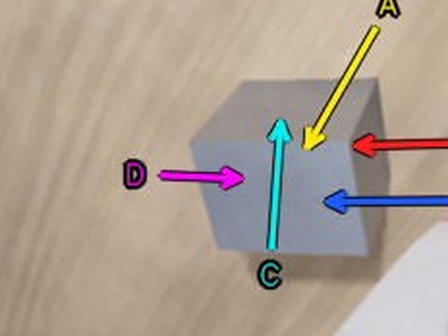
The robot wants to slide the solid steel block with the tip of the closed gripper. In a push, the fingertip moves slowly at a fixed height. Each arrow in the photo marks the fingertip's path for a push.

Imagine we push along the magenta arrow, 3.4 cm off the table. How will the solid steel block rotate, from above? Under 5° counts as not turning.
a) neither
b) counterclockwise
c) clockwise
a
